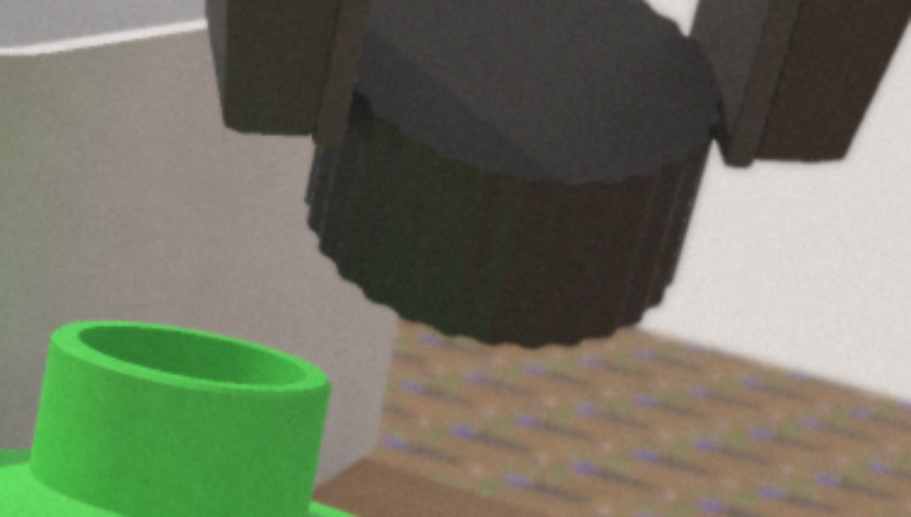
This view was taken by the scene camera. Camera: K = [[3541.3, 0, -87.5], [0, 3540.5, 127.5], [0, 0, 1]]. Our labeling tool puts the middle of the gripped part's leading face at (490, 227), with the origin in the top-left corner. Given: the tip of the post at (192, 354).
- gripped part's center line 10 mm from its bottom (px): (515, 124)
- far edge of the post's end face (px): (201, 331)
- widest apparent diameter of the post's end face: 273 px
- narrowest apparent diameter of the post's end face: 51 px
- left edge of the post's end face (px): (58, 329)
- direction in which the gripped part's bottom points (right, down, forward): [-0.09, 0.80, 0.60]
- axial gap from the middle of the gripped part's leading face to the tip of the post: 13 mm
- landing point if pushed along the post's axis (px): (460, 390)
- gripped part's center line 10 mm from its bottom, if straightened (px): (514, 100)
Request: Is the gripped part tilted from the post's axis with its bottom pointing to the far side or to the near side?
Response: far side
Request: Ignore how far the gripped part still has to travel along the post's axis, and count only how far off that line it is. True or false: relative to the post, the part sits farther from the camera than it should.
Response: True
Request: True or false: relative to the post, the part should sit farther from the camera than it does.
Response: False
